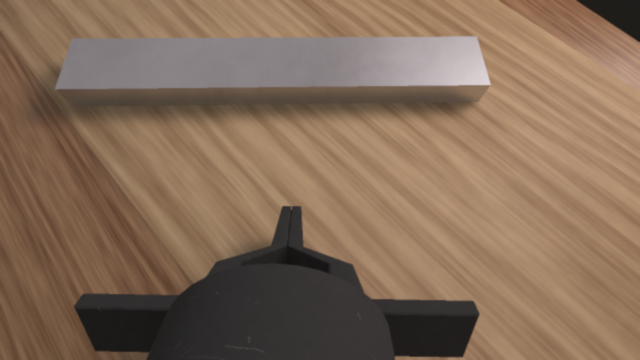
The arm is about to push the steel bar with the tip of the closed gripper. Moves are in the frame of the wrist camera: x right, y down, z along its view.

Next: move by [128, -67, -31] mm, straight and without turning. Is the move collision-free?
Yes.
